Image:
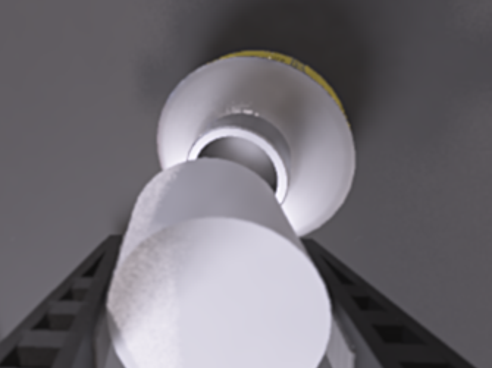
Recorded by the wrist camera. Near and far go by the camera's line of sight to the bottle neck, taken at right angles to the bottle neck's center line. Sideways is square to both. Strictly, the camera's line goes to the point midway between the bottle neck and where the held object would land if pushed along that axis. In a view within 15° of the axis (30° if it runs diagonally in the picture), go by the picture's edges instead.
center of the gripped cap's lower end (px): [207, 230]
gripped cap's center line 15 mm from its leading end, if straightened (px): [188, 269]

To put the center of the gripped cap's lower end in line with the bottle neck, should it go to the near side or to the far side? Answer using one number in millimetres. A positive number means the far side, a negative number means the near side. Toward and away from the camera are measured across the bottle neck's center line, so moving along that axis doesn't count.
+0.2
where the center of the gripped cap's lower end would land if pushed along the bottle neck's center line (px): [234, 175]
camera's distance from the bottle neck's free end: 12.3 cm
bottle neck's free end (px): [234, 176]

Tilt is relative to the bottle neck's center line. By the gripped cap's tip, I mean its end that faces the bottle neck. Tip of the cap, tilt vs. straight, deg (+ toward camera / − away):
-8.9°

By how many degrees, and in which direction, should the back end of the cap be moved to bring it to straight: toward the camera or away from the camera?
8.9°, away from the camera

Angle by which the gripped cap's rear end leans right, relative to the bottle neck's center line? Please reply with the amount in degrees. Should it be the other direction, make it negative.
+16.6

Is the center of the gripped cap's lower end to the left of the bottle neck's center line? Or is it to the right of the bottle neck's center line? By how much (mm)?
0.1 mm left
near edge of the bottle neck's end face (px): [254, 134]
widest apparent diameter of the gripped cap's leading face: 153 px
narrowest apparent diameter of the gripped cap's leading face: 140 px
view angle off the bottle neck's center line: 27.1°
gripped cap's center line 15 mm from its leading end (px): [211, 271]
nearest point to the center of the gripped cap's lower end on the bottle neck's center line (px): [207, 231]
